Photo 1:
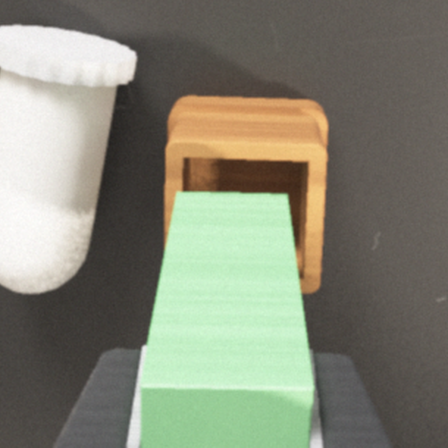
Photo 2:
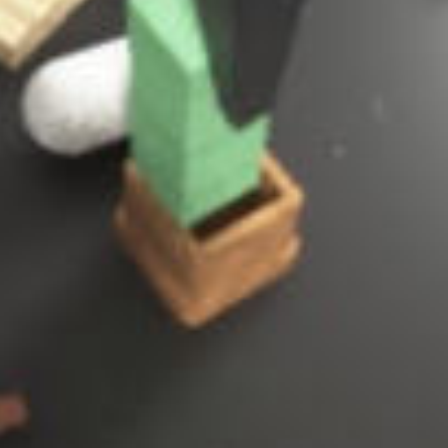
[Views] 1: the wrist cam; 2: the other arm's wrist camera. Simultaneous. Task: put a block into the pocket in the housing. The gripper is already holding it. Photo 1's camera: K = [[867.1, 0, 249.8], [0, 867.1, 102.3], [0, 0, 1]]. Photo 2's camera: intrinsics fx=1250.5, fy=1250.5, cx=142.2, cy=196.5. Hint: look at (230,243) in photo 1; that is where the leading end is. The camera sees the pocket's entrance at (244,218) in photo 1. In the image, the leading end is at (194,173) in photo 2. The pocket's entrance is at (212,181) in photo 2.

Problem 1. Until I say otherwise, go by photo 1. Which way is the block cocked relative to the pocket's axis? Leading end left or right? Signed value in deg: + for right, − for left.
-1

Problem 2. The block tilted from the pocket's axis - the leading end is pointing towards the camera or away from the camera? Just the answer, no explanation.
towards

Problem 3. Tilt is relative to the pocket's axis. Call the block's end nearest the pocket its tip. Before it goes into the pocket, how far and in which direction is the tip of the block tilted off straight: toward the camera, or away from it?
2° toward the camera

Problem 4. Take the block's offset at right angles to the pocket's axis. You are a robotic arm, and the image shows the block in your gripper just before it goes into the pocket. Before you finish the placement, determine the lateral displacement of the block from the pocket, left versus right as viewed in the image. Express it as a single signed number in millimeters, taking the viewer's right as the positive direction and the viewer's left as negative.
-2.6 mm

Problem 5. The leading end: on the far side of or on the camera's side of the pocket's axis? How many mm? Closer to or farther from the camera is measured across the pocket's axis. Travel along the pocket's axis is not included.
far side, 4.3 mm

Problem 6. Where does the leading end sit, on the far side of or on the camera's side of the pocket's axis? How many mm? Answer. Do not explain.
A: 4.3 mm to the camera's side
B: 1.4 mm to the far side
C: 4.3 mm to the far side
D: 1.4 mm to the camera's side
C
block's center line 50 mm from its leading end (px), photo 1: (227,376)
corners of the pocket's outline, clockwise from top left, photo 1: (182,156), (309,161), (303,278), (181,274)
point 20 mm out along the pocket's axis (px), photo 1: (242,255)
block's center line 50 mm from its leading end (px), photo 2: (201,63)
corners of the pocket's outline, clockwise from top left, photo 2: (139,168), (225,121), (286,195), (199,245)
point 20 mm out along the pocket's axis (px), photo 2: (218,139)
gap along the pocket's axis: 3.8 mm
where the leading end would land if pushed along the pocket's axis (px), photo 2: (193,181)
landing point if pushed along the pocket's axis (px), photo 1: (231,236)
